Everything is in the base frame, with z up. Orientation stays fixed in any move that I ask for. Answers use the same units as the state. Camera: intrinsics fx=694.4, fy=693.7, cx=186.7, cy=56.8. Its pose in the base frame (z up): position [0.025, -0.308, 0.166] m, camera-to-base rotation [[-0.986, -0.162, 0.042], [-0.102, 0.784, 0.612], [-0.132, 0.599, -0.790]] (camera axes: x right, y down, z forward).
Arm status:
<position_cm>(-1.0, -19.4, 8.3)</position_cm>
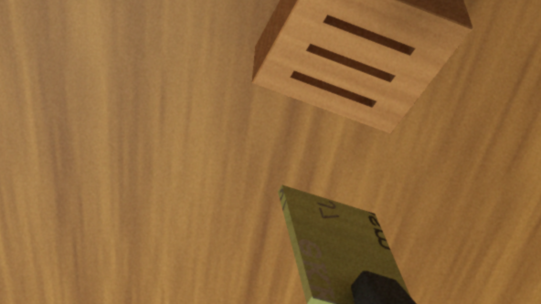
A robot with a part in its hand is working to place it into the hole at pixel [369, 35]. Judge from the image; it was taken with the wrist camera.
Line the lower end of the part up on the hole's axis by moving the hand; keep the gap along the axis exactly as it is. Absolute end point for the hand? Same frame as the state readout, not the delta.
(-1.7, -21.4, 8.3)
